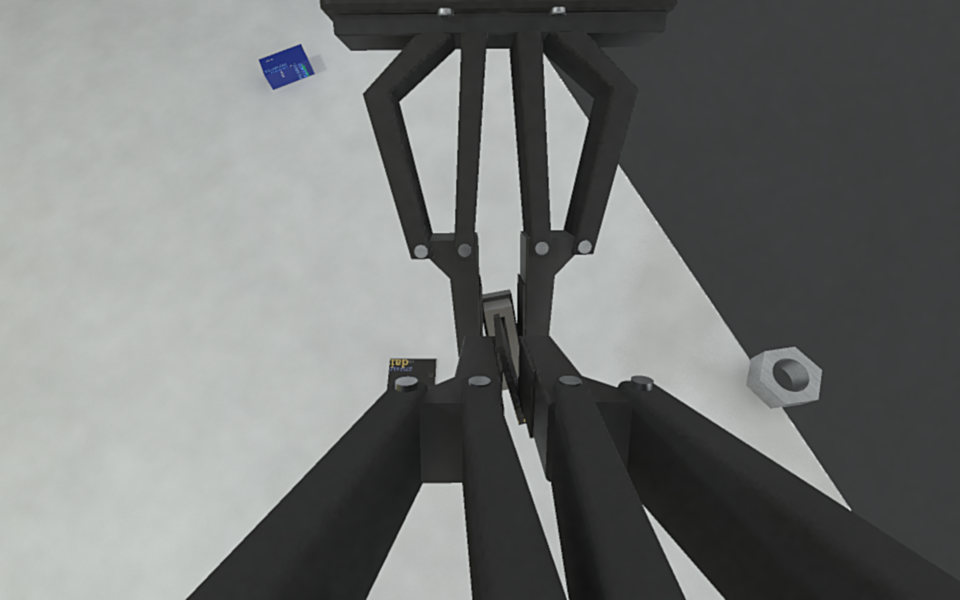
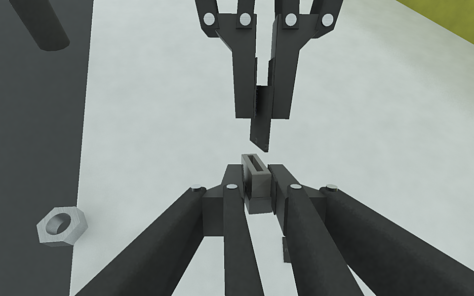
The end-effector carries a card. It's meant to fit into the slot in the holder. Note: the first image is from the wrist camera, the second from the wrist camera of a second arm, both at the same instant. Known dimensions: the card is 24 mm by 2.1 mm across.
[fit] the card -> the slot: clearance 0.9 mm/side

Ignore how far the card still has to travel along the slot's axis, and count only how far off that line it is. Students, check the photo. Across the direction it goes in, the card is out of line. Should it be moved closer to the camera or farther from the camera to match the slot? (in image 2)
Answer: Farther
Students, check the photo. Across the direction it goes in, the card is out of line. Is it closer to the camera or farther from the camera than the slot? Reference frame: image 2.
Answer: Closer
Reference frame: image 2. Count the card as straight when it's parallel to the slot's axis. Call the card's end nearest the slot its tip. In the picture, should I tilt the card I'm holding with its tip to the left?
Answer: No
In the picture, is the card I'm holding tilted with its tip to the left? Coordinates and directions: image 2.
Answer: Yes
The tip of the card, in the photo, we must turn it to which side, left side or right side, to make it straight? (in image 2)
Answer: right
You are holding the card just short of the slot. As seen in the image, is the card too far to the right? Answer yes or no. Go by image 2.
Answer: Yes
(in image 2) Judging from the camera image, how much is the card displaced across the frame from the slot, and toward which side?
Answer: 1.4 mm toward the right
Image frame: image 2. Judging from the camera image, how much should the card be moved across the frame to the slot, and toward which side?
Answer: 1.4 mm toward the left
